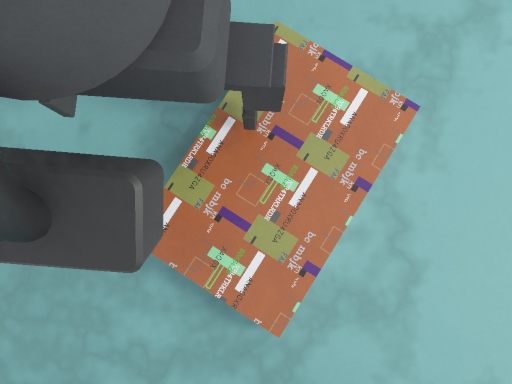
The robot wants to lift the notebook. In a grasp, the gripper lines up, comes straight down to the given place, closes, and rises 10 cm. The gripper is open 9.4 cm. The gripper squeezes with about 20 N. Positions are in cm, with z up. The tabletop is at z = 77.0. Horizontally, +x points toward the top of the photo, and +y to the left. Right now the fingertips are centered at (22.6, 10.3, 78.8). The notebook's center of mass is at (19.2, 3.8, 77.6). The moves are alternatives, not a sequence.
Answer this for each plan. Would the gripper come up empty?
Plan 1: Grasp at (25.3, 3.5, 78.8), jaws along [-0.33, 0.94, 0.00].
Yes
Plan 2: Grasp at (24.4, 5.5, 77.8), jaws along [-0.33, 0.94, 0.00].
Yes
